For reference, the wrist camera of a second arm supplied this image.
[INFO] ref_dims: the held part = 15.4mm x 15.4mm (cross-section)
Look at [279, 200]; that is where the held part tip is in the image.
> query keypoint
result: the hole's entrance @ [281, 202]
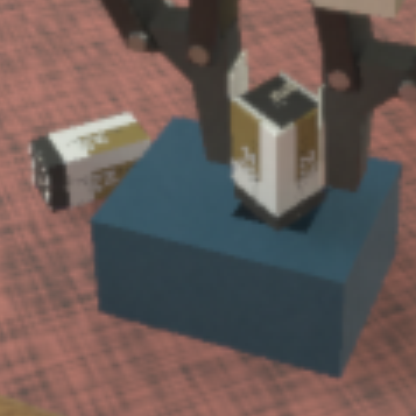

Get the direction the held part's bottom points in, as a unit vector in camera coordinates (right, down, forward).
[0.05, 0.77, 0.63]
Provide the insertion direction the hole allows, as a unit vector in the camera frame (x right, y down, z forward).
[0.03, 0.87, 0.50]
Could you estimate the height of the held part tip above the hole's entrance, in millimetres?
1.8
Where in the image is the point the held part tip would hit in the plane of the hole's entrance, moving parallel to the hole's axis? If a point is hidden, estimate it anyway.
[279, 206]
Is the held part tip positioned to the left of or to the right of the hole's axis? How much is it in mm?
0.4 mm left
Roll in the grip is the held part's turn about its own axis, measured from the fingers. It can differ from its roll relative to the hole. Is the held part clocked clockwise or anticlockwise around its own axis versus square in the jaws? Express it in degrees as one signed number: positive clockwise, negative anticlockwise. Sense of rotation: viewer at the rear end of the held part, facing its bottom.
29
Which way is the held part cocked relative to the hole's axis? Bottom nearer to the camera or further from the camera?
further
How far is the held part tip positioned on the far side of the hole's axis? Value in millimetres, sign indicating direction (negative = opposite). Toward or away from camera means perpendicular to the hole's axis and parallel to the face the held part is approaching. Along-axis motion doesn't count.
-1.4
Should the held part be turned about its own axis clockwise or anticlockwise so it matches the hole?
anticlockwise
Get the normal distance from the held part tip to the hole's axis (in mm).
1.5
